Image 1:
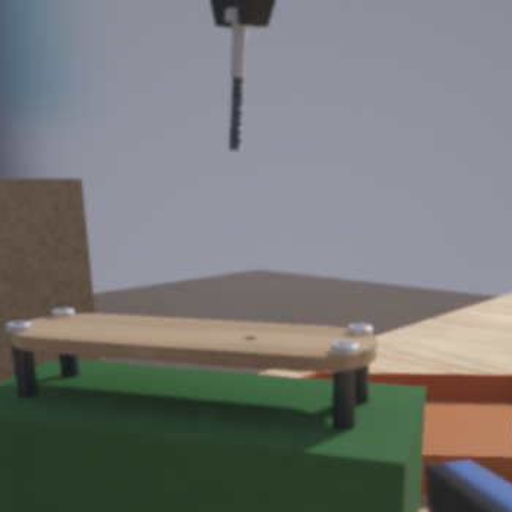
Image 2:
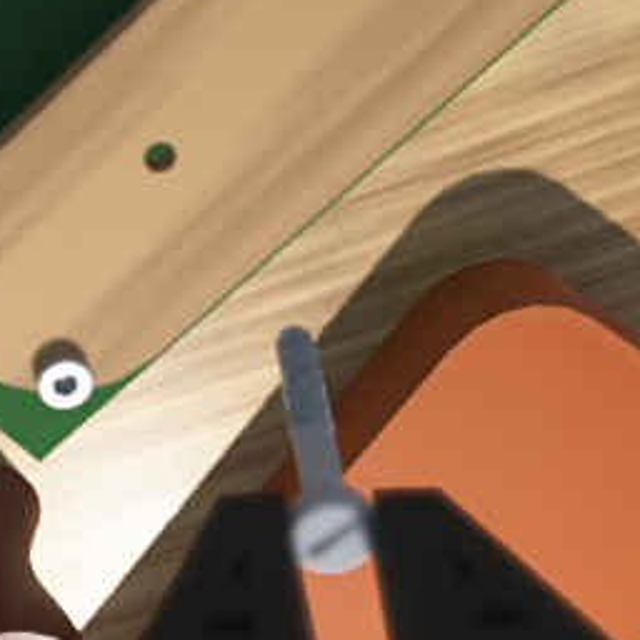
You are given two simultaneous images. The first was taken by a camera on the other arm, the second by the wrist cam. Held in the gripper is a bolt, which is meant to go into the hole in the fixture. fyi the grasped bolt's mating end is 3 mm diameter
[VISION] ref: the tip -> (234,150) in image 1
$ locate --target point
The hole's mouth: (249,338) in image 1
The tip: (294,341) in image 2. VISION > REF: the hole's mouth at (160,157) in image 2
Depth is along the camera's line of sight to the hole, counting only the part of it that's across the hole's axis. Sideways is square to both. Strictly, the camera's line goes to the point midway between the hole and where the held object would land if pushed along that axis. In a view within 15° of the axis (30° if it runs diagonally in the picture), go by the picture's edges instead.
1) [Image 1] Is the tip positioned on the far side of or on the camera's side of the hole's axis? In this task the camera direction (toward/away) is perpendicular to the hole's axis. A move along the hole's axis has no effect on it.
far side

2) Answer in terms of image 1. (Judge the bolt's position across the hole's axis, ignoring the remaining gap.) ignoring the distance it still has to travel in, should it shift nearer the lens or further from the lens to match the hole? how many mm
nearer the lens, 2.1 mm

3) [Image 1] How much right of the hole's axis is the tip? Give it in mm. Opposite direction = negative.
-2.1

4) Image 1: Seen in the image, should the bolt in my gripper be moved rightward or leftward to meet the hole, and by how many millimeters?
Rightward, 2.1 mm

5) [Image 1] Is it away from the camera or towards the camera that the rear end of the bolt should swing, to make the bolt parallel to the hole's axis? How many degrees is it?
8° away

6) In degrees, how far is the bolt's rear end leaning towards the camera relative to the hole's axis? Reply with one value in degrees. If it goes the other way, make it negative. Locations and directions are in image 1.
+8

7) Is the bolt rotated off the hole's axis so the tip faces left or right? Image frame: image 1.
left

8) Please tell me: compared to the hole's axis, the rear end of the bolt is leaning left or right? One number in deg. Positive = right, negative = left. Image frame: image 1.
+4
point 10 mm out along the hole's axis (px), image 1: (248,295)
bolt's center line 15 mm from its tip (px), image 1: (237,73)
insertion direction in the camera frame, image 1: [0.01, 0.96, 0.28]
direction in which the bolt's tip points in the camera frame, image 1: [-0.08, 0.91, 0.41]
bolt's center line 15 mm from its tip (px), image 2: (314,443)
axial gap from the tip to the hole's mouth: 41.2 mm
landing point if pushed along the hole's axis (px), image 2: (187,147)
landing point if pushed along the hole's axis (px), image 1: (240,336)

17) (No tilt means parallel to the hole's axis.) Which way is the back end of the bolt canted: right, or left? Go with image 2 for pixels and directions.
It's canted left.

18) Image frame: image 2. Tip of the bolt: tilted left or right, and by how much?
Right by 8°
